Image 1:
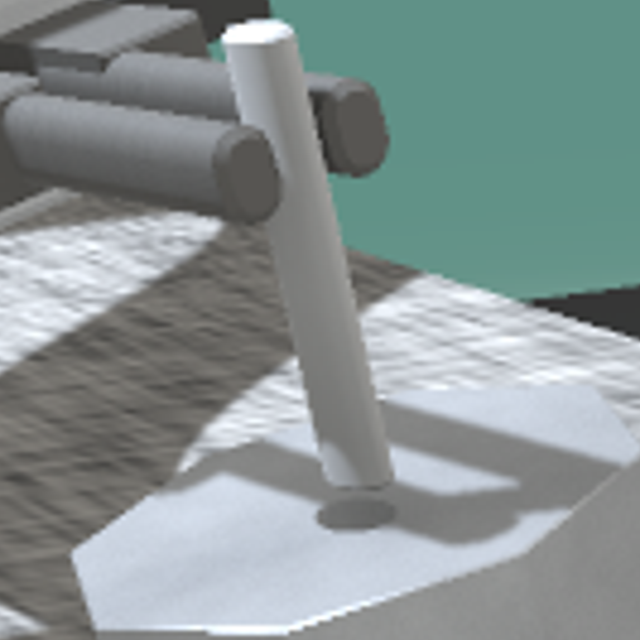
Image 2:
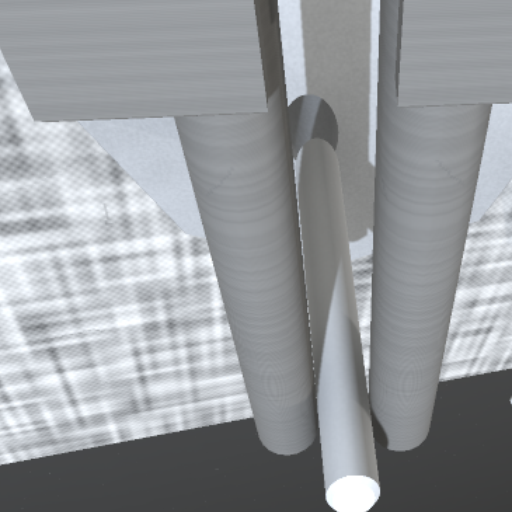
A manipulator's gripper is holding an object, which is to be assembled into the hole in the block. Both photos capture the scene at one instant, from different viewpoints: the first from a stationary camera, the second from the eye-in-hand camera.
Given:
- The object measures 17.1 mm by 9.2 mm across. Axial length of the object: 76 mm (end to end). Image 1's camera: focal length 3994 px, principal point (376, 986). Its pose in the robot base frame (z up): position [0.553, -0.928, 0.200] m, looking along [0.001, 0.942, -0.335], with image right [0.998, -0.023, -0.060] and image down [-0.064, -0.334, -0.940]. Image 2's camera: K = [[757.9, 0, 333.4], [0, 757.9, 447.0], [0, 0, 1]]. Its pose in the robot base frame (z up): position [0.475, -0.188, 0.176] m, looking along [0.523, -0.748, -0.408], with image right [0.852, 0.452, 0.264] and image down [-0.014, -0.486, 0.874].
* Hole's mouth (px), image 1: (355, 515)
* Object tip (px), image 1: (360, 481)
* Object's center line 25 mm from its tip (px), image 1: (327, 336)
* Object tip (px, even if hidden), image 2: (317, 167)
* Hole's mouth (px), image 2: (310, 133)
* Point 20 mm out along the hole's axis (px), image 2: (312, 207)
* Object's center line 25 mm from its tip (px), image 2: (327, 261)
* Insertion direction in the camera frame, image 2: [-0.03, -0.91, 0.41]
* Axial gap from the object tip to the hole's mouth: 6.2 mm
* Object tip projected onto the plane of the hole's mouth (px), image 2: (316, 145)
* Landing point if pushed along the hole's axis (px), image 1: (370, 515)

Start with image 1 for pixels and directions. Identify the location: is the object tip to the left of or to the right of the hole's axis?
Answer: Right

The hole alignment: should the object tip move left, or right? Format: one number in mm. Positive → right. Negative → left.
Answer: -2.4

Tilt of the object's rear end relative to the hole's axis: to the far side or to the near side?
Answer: Far side

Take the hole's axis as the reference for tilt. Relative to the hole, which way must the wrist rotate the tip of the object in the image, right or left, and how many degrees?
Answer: Right, 3 degrees

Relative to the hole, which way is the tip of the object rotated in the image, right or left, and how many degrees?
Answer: Left, 3 degrees

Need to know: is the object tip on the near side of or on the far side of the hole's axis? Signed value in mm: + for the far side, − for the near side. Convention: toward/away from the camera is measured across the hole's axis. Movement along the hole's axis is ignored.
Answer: -2.5

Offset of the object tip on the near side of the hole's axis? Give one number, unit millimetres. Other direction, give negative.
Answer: 2.5

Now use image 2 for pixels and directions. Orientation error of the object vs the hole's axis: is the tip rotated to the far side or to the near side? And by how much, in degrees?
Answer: 1 degree to the far side
